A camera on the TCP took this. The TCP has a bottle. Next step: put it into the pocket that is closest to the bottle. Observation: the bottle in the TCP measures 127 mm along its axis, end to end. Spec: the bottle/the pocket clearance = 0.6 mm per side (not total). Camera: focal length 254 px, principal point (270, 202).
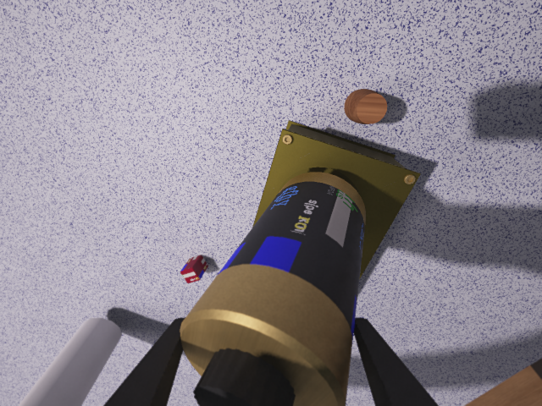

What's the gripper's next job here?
Tilt the bottle's back end 14 deg right and 5 deg to the near side, pivoting on its leading end. Shift the bottle 2 mm left and 2 mm to the far side. Then guide it straight in.
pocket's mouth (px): (316, 208)
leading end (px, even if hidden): (319, 211)
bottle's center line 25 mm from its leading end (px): (311, 231)
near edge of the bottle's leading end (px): (315, 173)
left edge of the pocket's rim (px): (274, 211)
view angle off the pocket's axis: 25 deg
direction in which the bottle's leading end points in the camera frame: [0.36, -0.48, 0.80]
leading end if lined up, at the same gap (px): (317, 214)
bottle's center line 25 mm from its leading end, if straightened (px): (320, 228)
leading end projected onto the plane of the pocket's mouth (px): (318, 206)
